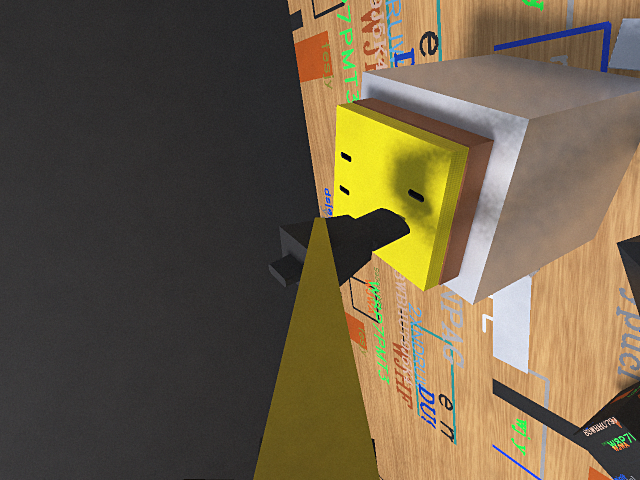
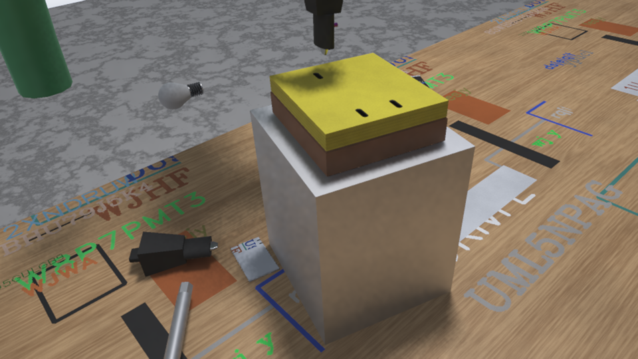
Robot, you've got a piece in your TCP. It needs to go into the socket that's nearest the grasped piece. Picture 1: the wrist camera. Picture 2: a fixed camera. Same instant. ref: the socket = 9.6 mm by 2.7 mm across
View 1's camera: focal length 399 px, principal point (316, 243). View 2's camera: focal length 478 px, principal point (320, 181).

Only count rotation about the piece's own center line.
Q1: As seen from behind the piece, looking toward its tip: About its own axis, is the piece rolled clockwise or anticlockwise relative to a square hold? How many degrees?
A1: 0.1° anticlockwise
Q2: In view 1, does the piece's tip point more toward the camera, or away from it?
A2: Away
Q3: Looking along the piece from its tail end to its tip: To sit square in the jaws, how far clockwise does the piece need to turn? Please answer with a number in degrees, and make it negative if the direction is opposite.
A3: 0.1
